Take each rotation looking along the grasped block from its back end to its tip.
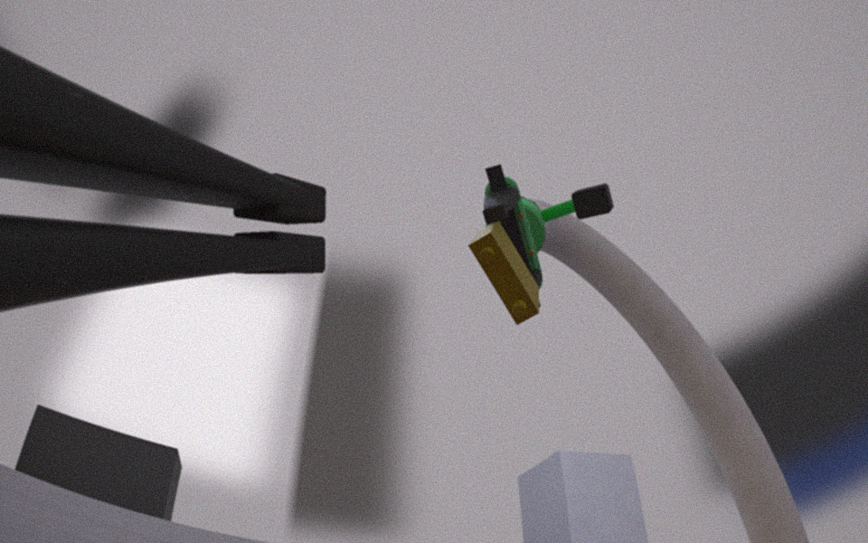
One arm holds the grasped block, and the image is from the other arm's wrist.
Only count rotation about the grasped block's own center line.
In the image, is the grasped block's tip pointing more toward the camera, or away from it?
toward
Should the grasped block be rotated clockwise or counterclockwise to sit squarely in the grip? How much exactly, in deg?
counterclockwise, 15°
